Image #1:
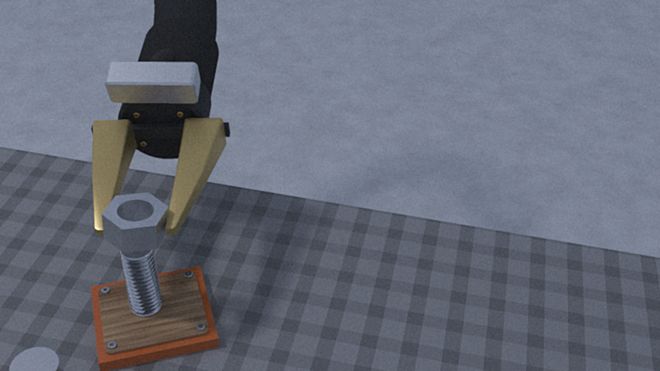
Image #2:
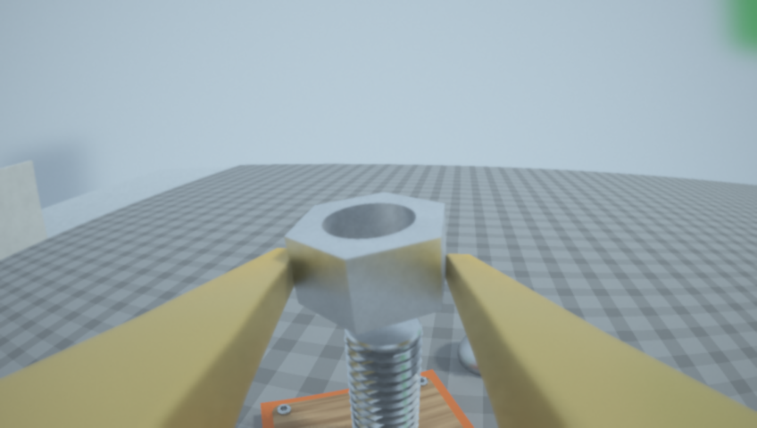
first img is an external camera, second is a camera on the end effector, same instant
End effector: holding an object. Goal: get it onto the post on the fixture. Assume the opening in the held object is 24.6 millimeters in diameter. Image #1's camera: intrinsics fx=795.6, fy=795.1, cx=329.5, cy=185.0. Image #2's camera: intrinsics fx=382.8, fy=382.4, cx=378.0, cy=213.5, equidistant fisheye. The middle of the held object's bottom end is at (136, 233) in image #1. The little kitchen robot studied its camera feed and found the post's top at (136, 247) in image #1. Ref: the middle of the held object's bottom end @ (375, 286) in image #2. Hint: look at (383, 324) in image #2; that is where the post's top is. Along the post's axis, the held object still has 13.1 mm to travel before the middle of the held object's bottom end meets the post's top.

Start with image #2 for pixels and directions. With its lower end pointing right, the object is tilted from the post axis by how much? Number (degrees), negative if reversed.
4
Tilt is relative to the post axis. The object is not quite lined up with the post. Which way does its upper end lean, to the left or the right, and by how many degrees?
To the left, 4°
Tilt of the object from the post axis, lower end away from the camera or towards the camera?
away
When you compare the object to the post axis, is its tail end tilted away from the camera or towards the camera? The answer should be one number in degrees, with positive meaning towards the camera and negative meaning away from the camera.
4
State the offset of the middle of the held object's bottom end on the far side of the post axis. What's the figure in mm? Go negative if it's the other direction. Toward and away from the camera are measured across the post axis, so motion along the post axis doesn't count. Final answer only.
-0.1
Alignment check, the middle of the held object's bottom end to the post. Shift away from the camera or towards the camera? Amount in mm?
0.1 mm away
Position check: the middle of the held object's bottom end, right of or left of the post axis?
left
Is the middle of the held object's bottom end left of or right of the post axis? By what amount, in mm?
1.8 mm left
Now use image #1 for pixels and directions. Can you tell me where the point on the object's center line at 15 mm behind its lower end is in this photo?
(135, 216)
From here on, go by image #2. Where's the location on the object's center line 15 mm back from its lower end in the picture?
(370, 237)
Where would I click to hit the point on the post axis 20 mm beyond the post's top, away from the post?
(381, 263)
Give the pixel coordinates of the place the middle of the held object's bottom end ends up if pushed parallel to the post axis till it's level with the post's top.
(377, 324)
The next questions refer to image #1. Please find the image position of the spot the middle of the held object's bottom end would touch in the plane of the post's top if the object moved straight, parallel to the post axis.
(139, 247)
